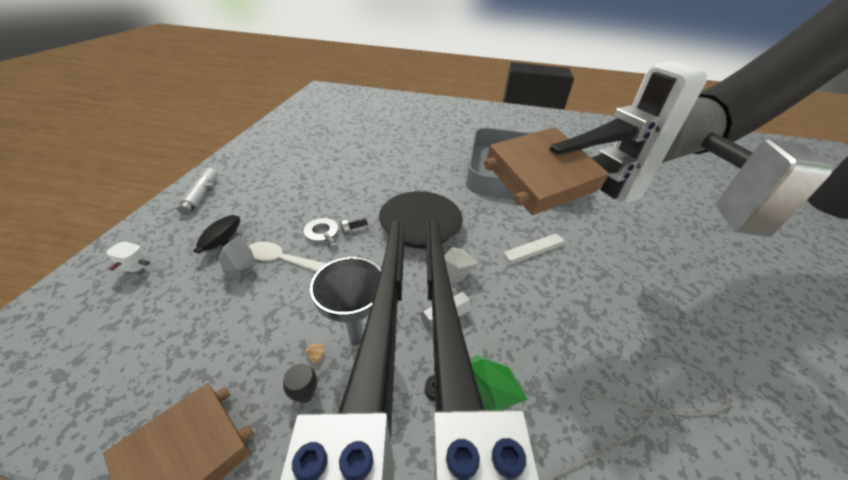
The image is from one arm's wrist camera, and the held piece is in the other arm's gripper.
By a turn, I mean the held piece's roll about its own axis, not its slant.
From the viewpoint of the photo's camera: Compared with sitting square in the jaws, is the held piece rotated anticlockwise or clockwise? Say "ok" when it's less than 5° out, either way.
clockwise
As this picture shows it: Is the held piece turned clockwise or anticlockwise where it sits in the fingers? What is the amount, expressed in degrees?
clockwise, 11°
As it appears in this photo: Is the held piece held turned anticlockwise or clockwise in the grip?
clockwise
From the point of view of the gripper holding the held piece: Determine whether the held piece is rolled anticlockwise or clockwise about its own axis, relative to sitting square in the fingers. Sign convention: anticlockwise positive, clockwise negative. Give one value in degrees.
11
